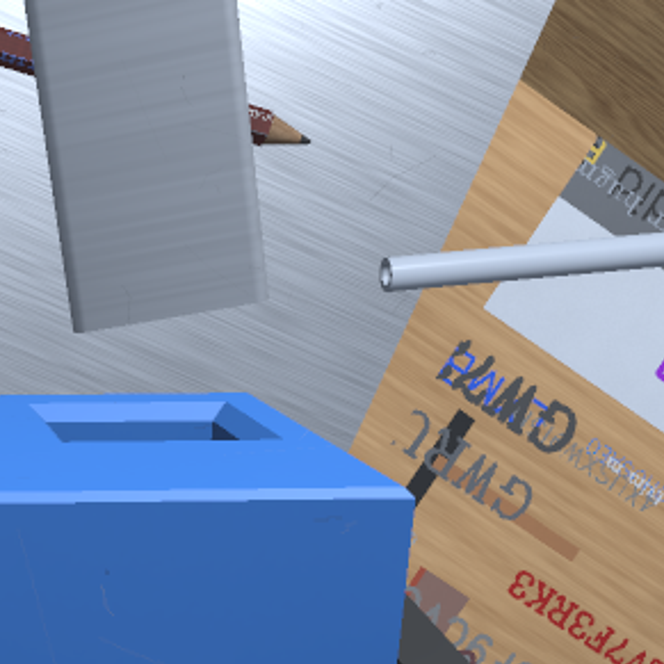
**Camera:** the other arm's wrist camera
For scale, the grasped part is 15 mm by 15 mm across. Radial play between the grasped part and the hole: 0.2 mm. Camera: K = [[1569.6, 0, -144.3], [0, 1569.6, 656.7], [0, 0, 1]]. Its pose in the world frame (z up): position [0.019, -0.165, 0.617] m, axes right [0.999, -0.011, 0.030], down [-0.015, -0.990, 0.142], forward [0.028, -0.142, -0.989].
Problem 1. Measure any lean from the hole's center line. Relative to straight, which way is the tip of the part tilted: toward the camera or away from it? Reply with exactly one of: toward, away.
away
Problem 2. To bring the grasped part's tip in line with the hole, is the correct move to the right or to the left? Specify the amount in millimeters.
left, 1.0 mm
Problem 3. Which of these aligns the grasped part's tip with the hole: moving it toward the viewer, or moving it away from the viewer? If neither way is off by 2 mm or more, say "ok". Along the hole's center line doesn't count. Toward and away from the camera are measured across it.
away
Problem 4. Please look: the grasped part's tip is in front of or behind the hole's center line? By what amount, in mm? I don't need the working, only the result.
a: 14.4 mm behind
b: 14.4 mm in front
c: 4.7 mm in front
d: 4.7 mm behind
c
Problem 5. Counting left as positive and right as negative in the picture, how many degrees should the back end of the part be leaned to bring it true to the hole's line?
-11°
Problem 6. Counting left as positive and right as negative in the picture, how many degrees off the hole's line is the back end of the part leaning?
11°
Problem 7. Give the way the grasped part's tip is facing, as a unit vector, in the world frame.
[0.19, -0.96, -0.19]
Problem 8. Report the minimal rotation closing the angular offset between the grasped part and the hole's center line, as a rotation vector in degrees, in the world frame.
[0, 2, -11]
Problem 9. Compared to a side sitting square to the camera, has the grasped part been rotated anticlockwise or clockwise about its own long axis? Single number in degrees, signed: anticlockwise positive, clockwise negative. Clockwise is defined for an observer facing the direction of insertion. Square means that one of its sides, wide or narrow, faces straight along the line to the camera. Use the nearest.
1
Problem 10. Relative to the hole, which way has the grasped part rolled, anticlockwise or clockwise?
clockwise
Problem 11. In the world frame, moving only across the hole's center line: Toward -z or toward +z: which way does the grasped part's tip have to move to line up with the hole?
-z
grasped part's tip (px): (167, 303)
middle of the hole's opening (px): (148, 420)
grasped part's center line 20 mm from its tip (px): (134, 44)
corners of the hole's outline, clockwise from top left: (46, 406), (213, 404), (261, 436), (75, 438)
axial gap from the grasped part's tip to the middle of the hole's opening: 10.4 mm
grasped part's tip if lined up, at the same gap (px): (155, 296)
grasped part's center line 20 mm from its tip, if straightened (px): (183, 38)
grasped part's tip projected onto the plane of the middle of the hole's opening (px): (160, 430)
